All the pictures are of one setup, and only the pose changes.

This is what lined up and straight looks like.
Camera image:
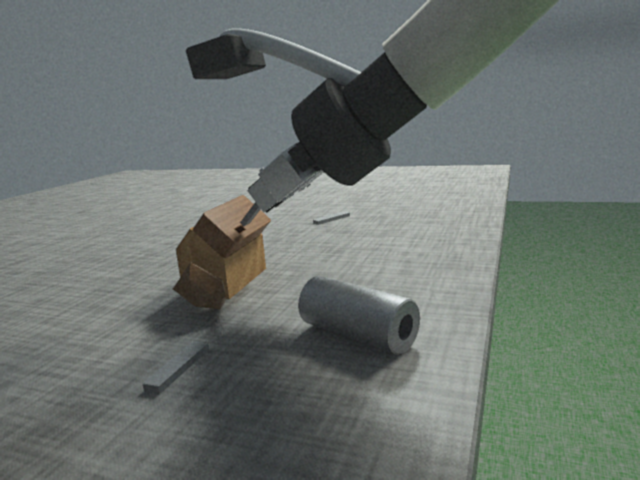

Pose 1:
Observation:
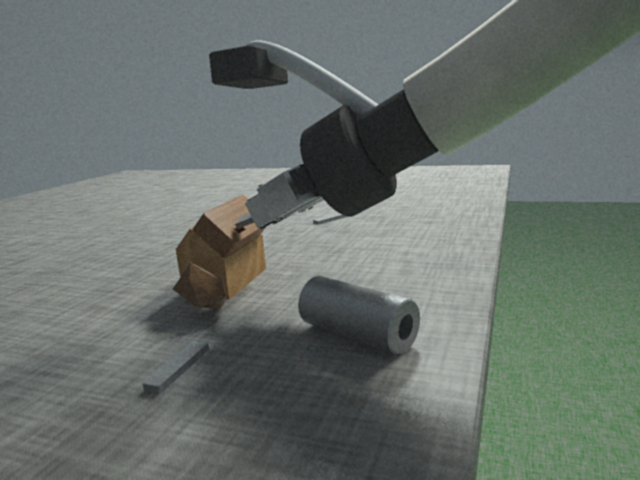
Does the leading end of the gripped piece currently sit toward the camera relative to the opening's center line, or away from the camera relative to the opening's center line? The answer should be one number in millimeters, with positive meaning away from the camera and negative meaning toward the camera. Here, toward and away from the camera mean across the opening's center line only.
-0.9
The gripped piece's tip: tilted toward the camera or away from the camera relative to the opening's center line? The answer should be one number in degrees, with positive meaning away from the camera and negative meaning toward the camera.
20.4
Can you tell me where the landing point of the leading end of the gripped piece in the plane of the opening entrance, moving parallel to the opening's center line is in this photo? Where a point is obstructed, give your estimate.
[236, 226]

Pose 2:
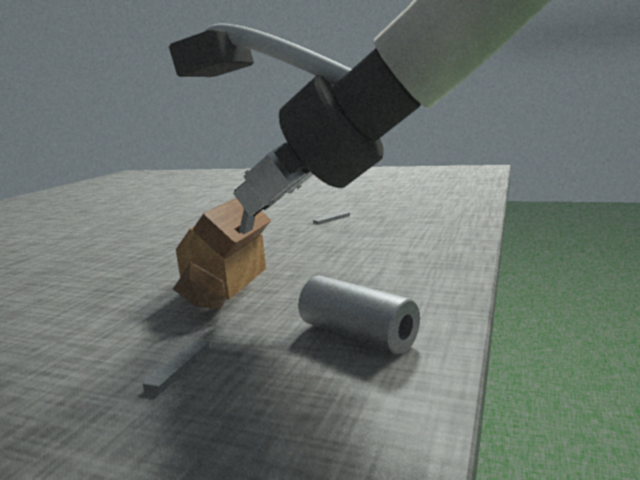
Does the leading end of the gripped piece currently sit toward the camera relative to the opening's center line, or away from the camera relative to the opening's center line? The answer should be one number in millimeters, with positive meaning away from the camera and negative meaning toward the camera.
-14.1
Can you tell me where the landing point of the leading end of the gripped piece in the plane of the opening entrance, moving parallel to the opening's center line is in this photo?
[239, 239]

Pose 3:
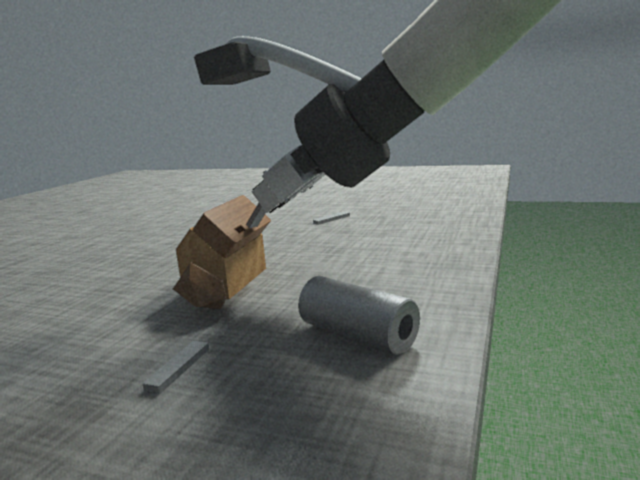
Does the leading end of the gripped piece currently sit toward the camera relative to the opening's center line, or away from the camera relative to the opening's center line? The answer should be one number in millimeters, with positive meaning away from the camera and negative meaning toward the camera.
11.8
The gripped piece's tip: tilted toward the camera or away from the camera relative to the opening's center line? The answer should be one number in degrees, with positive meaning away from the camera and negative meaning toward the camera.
-3.2
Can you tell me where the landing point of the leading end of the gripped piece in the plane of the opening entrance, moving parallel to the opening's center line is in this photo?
[249, 227]

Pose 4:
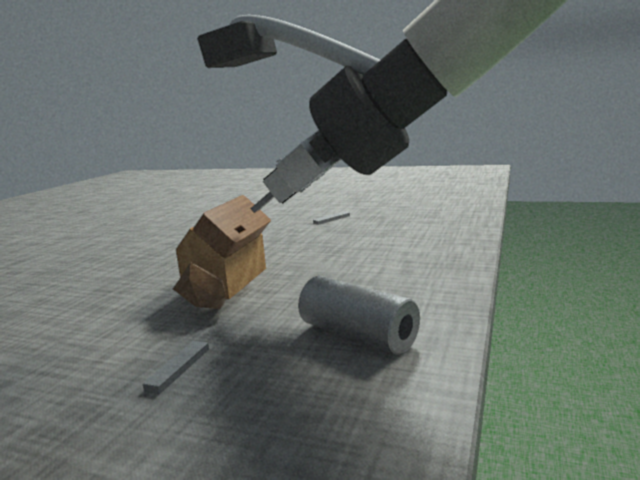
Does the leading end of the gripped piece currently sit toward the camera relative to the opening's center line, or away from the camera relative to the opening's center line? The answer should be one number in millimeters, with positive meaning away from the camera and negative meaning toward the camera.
2.3
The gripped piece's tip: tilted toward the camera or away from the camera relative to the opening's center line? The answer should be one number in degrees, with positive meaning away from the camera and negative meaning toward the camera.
3.8
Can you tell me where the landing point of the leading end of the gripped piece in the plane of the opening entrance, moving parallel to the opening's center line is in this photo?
[240, 227]

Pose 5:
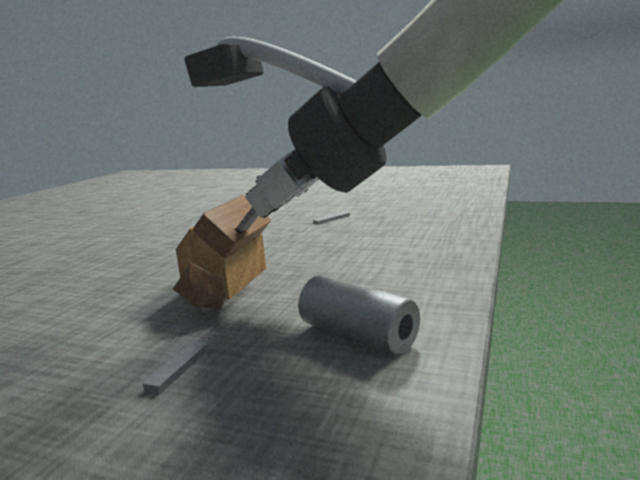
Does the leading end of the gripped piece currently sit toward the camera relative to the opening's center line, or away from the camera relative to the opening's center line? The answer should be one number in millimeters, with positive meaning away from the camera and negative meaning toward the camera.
1.8
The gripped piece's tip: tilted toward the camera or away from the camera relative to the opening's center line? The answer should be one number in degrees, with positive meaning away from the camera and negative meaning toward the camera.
-2.6
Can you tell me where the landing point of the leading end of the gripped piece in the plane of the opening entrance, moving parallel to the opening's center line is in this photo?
[241, 229]

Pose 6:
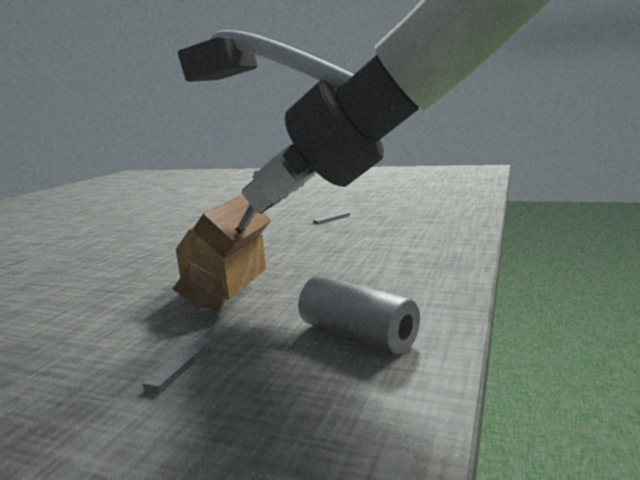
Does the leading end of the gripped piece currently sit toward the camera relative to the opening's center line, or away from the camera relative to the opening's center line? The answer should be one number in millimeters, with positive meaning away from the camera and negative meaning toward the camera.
-1.5
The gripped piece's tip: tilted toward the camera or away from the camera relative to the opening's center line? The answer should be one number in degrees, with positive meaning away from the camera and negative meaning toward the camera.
-4.8
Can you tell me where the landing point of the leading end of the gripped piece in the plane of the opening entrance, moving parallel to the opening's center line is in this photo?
[240, 230]

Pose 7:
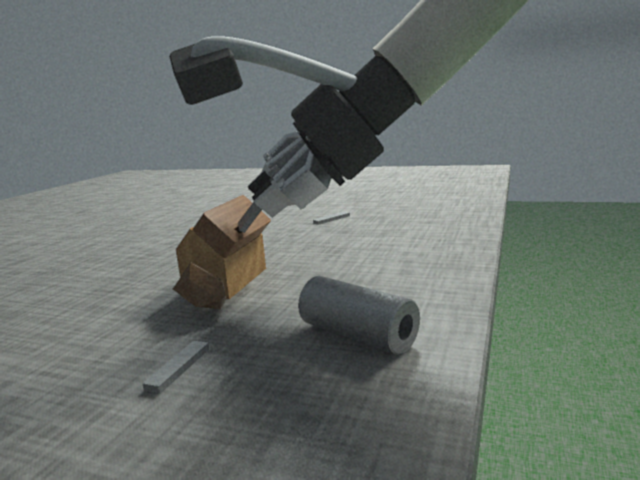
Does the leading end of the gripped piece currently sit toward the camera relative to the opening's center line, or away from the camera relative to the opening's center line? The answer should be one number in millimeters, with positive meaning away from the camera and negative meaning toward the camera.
0.0
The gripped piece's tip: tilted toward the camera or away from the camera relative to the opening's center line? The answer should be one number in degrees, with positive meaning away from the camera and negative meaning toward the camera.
-8.5
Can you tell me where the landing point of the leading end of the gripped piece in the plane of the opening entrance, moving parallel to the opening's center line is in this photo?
[240, 229]
